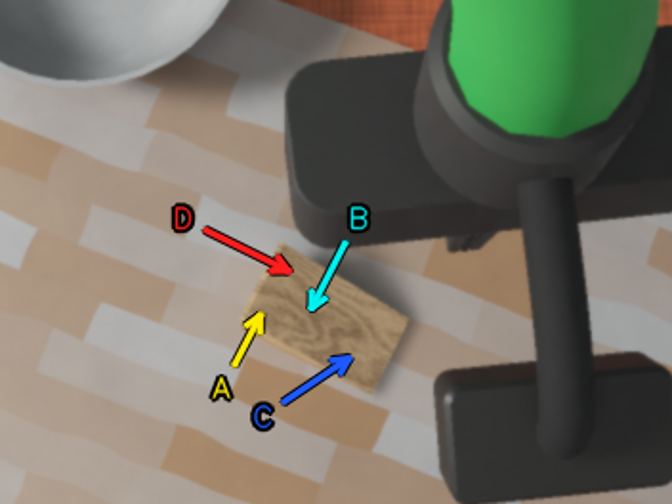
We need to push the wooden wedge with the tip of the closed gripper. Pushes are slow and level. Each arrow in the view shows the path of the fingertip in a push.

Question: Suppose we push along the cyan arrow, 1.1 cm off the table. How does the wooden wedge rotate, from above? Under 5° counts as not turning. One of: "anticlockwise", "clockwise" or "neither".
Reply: neither
